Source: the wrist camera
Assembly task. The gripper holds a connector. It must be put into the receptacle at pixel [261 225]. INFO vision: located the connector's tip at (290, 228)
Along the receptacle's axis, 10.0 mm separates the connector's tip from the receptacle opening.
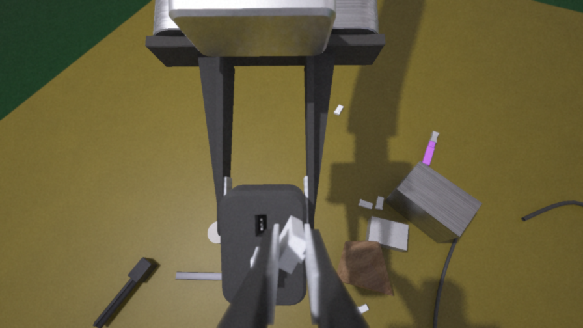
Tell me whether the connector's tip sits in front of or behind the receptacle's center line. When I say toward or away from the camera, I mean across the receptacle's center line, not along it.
In front
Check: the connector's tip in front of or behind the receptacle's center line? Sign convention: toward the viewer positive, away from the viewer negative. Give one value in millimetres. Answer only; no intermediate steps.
5
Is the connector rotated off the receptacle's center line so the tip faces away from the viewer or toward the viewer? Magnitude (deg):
Toward, 1 degree
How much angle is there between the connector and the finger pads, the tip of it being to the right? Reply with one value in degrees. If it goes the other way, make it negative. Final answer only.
-1
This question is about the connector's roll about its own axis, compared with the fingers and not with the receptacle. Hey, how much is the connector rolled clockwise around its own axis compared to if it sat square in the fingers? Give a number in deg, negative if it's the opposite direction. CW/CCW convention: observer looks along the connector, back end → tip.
29
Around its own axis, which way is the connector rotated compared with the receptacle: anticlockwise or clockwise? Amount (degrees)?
Clockwise, 29 degrees
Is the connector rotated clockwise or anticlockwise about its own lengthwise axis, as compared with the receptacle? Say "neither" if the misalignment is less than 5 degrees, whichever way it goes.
Clockwise
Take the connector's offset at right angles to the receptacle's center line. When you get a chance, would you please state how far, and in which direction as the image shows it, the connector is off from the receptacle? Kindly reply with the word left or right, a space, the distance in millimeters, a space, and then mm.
right 11 mm
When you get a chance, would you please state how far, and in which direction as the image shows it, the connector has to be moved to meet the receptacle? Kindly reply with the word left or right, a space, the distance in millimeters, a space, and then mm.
left 11 mm
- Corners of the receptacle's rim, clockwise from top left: (254, 214), (266, 214), (267, 236), (255, 237)
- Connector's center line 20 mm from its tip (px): (292, 254)
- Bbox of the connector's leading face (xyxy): [279, 215, 301, 241]
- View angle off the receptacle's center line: 21 degrees
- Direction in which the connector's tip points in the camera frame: [-0.03, -0.11, 0.99]
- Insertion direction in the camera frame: [0.00, -0.09, 1.00]
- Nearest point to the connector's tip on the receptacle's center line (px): (257, 235)
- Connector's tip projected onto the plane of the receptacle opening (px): (290, 219)
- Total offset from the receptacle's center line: 12 mm
